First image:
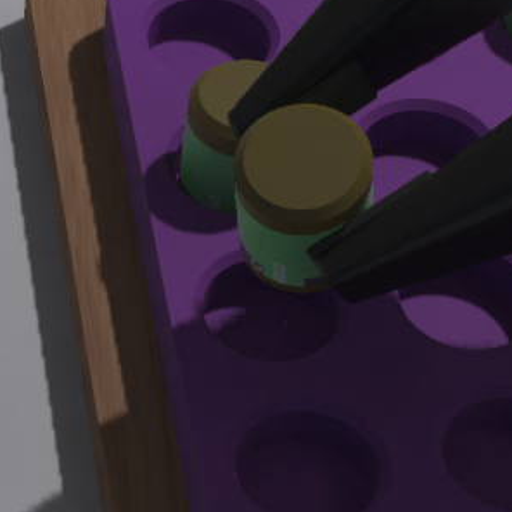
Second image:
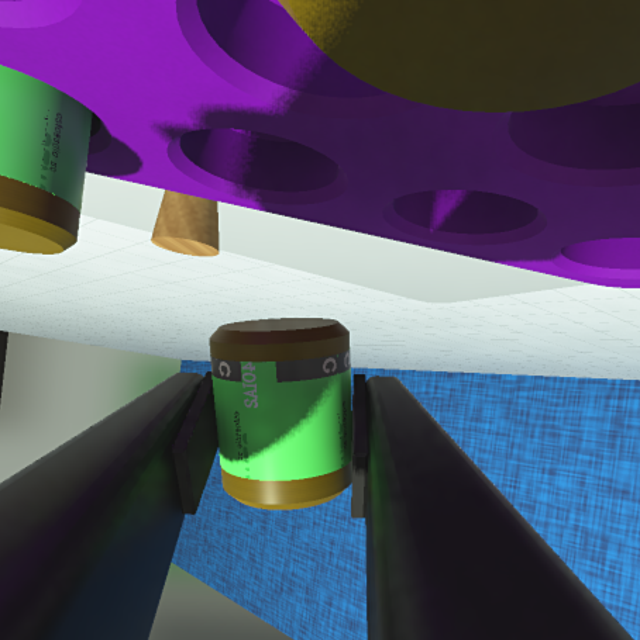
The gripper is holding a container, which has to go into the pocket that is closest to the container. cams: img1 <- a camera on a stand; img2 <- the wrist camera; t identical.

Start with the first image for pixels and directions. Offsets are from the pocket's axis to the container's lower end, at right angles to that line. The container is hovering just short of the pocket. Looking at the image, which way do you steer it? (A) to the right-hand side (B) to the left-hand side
B
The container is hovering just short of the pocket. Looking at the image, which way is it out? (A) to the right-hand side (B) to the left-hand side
A
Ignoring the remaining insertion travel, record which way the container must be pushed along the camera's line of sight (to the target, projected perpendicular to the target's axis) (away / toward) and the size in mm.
Away, 6.0 mm
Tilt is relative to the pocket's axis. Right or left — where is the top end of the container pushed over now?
It is pushed over to the left.
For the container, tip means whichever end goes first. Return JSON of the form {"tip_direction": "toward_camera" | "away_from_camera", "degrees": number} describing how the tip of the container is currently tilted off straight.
{"tip_direction": "away_from_camera", "degrees": 16}
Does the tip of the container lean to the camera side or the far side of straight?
It leans to the far side, by 16°.
